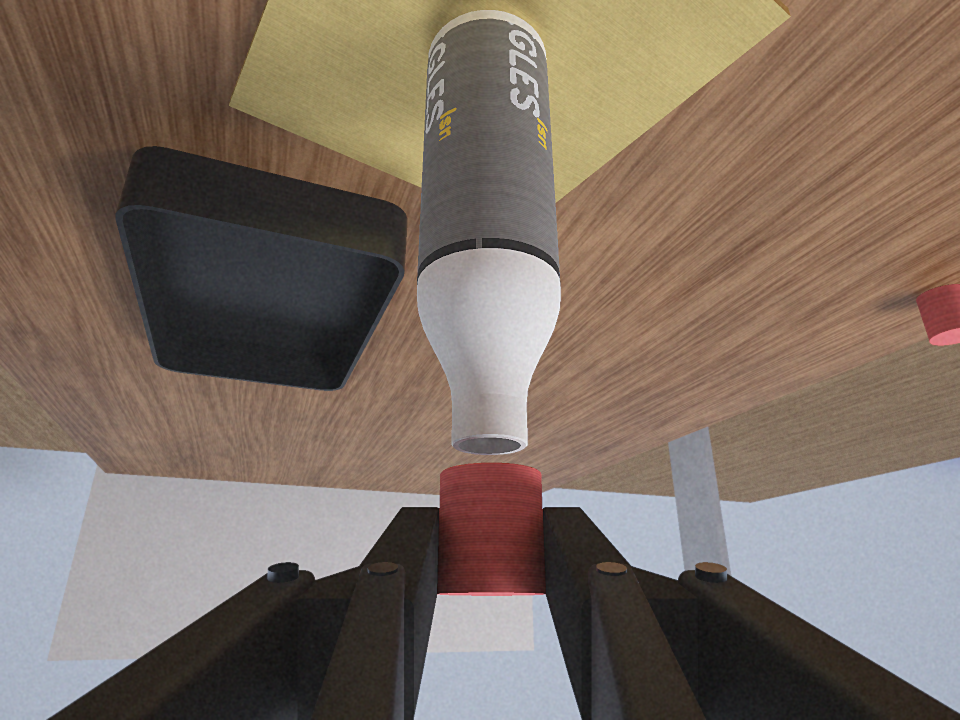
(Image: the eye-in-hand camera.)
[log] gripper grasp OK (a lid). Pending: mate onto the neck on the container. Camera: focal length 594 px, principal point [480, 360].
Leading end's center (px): [490, 473]
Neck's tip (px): [489, 446]
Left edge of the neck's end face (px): [451, 446]
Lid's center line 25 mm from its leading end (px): [491, 583]
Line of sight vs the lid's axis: 78°
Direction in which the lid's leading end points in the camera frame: [0.00, -0.92, 0.39]
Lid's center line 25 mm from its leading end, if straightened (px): [491, 583]
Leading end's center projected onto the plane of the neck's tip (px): [490, 446]
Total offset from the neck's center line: 0.4 mm
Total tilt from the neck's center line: 0°
